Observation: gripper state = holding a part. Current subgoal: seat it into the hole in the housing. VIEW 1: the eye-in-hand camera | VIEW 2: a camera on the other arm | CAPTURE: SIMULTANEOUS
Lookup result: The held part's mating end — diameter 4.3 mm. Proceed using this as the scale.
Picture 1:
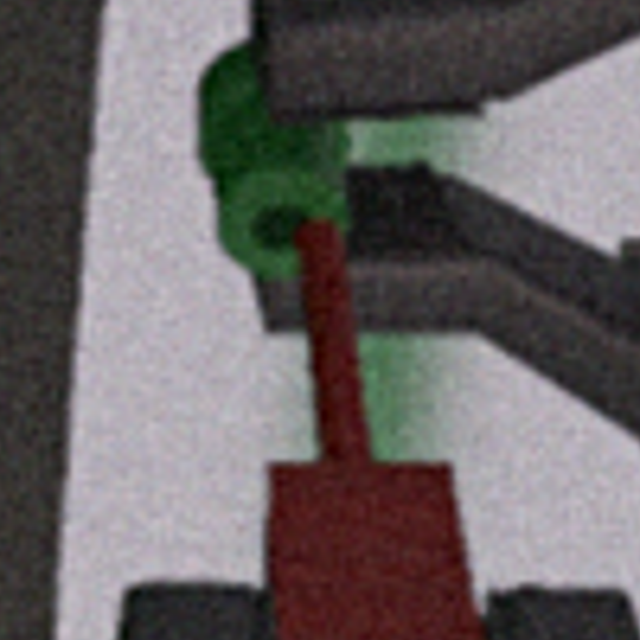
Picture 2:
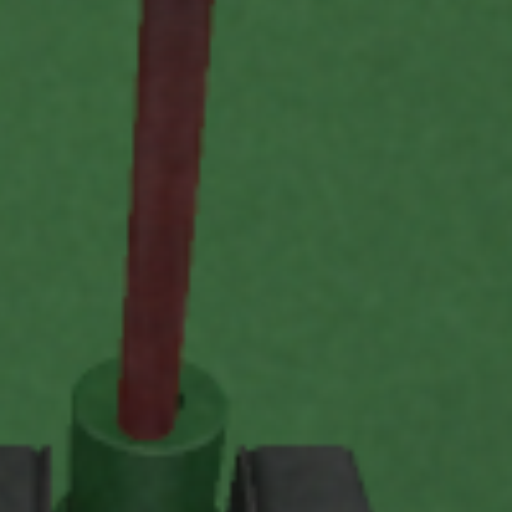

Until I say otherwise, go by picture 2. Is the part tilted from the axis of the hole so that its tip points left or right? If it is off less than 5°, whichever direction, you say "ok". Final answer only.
ok
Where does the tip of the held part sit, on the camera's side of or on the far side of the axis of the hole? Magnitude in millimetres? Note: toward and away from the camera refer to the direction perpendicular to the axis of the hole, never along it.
camera's side, 3.4 mm
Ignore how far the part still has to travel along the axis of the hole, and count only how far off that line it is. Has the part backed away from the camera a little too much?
No
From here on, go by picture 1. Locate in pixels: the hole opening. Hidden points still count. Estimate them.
(281, 228)
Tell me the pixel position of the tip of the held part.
(318, 236)
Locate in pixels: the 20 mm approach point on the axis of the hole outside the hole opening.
(294, 366)
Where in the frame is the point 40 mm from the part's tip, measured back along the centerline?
(356, 549)
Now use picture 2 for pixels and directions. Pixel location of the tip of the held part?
(145, 423)
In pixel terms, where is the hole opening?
(150, 398)
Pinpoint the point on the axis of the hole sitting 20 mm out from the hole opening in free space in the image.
(169, 168)
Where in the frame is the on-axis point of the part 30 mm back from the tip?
(174, 49)
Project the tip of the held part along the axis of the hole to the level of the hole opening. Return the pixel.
(145, 427)
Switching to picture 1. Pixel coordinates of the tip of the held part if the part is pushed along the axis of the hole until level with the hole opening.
(318, 234)
